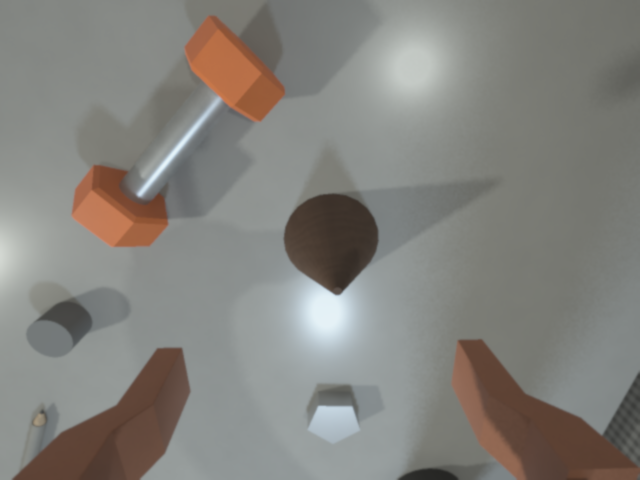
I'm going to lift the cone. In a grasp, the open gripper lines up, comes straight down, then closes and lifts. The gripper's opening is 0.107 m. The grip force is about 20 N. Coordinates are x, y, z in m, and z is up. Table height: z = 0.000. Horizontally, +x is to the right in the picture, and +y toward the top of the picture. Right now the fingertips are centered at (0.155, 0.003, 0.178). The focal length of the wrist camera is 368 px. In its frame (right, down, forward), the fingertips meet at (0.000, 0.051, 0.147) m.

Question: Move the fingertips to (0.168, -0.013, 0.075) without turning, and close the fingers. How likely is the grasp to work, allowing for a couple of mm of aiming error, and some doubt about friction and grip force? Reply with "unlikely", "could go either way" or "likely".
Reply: likely

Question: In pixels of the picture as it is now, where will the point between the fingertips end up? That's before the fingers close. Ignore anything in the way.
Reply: (336, 280)
